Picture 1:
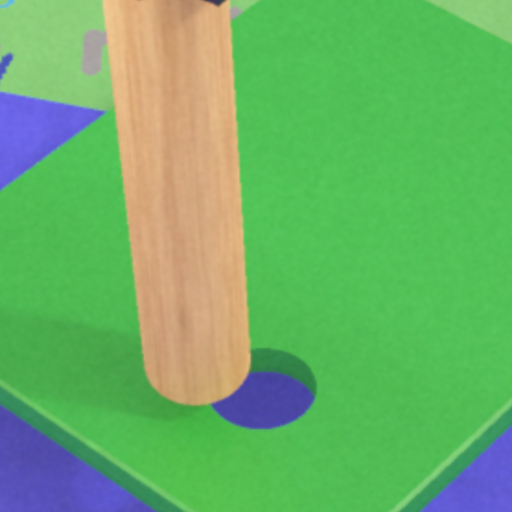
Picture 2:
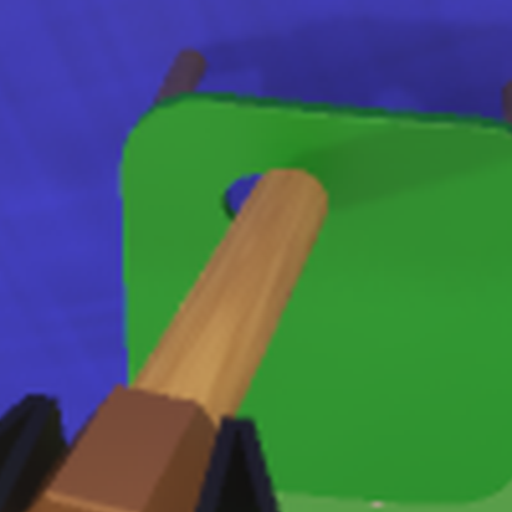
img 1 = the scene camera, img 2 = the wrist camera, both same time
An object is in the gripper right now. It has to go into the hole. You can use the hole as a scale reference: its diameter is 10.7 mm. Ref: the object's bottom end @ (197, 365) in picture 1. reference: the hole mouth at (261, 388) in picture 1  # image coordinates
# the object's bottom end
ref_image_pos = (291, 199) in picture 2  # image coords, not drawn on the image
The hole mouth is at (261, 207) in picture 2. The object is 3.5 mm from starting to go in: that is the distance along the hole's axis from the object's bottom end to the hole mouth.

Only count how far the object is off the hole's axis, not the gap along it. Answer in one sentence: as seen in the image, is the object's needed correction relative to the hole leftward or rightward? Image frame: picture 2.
Its needed correction is leftward.
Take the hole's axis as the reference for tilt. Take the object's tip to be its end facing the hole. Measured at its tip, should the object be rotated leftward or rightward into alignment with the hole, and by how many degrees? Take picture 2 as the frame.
Leftward, 6°
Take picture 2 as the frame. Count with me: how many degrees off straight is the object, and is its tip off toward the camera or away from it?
5 degrees, away from the camera.
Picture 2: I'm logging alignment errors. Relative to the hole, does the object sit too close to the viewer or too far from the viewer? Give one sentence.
It sits too close to the viewer.
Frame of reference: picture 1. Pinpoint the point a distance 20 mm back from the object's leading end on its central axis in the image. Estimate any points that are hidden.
(186, 238)
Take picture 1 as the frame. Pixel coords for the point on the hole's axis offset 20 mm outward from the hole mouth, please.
(255, 240)
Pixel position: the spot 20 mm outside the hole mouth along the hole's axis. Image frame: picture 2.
(239, 288)
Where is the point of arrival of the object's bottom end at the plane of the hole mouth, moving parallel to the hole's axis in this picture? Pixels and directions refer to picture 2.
(294, 186)
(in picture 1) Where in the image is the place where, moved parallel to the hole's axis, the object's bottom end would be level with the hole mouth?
(199, 390)
